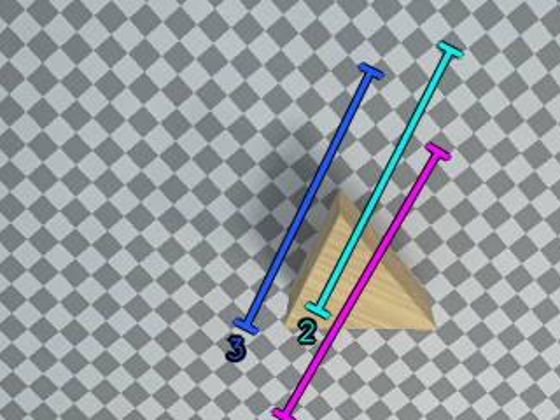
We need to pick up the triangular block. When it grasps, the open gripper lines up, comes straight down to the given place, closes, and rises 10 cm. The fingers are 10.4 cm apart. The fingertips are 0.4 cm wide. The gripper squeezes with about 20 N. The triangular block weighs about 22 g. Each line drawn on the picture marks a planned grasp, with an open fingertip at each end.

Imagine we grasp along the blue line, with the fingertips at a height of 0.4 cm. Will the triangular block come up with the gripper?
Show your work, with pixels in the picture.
Open fingertips: (245, 326) and (370, 71)
Way in: clear.
Between the pads: nothing. They close 0.7 cm to the side of it.
Answer: No.
